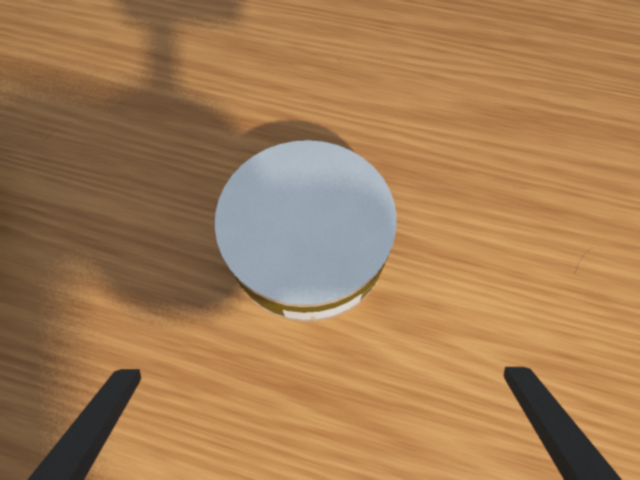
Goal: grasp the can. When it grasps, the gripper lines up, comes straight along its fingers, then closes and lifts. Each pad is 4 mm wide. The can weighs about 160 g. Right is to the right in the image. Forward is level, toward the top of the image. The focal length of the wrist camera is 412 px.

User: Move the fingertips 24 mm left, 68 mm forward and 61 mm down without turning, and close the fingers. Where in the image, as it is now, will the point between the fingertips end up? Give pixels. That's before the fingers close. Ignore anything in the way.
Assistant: (273, 238)

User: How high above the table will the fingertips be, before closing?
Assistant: 24 mm

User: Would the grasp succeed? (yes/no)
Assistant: no

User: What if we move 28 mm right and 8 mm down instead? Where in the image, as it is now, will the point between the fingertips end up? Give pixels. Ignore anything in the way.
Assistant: (412, 374)

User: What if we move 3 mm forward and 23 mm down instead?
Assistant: (322, 370)
